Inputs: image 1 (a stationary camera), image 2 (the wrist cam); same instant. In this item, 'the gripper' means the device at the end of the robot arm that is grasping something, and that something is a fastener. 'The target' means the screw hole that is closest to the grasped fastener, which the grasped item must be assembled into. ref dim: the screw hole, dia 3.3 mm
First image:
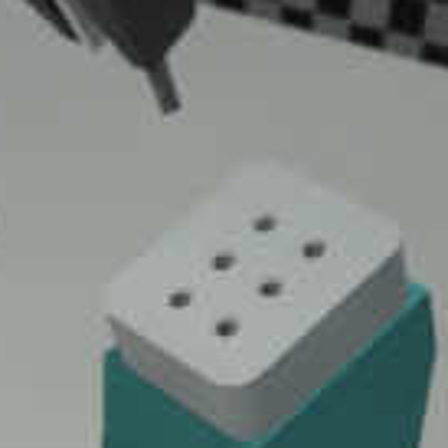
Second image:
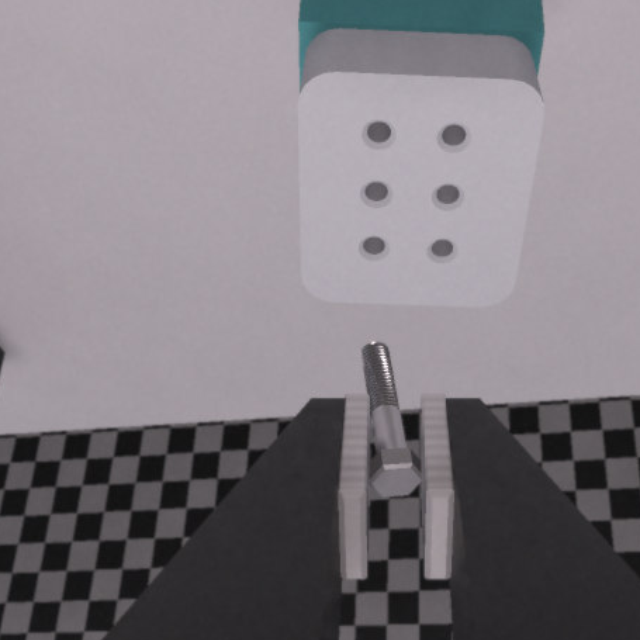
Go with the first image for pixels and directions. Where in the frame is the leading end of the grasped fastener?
(170, 108)
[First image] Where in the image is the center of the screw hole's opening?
(225, 325)
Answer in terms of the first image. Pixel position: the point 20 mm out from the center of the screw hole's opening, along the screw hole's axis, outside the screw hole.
(200, 233)
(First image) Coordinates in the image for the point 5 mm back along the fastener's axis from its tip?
(159, 76)
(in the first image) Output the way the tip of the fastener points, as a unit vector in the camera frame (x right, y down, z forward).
[0.36, 0.68, 0.64]
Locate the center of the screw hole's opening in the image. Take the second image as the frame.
(378, 134)
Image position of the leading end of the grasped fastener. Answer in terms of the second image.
(374, 350)
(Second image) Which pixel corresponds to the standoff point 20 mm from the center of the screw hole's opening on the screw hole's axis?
(377, 218)
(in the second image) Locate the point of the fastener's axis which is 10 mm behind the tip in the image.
(386, 422)
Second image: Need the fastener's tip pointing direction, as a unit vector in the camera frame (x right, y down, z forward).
[-0.13, -0.68, 0.72]
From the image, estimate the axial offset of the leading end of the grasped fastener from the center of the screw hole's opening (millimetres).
42.7
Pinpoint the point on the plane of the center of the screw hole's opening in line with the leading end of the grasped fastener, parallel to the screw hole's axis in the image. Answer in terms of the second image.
(378, 140)
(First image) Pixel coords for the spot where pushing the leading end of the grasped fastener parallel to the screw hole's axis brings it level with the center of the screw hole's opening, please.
(229, 322)
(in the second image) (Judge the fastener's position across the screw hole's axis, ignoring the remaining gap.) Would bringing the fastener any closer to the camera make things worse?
No
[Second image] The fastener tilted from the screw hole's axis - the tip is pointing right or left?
Left
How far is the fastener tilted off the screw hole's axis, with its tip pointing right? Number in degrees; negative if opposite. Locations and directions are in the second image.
-7
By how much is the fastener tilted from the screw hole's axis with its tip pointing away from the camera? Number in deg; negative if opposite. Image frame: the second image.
-1
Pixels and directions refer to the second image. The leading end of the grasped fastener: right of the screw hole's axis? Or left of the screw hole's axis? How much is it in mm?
0.0 mm
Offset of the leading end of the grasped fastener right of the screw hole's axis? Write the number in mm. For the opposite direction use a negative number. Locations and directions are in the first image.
0.7
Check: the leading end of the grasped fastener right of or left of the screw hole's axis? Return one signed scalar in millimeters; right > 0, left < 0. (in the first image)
0.7
